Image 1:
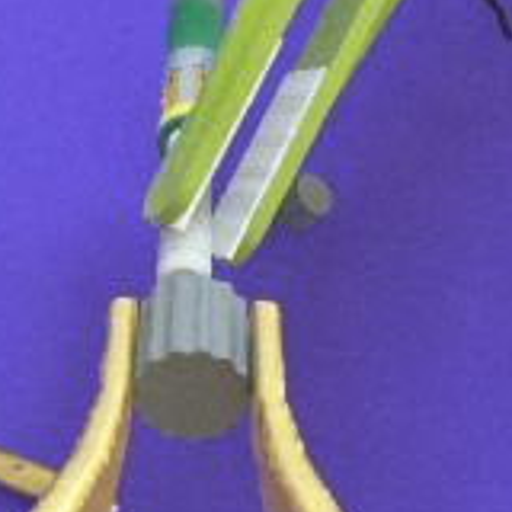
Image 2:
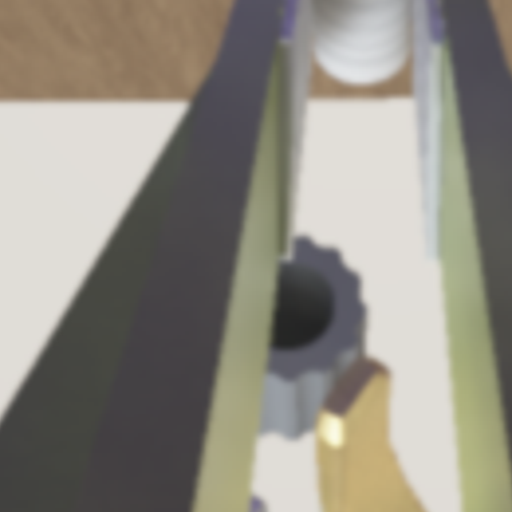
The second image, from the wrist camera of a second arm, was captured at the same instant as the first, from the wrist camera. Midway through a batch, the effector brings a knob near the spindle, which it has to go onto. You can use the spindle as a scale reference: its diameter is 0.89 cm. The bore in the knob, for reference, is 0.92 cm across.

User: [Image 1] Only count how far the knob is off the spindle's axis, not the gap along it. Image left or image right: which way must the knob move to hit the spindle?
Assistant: Image left
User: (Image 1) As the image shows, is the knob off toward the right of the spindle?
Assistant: Yes
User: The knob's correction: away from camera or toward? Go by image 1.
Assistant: Away from the camera.
